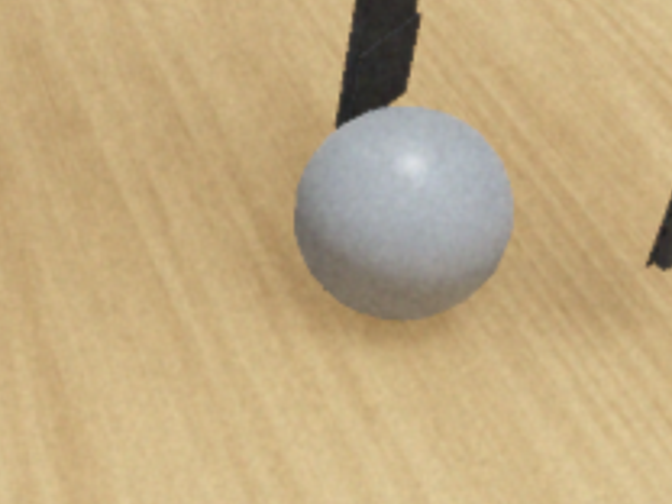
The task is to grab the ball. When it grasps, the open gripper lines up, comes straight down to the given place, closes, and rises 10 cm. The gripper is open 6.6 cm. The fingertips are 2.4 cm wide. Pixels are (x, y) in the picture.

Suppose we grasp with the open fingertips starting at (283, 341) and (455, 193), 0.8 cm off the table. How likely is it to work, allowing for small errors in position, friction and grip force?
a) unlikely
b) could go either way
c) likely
c
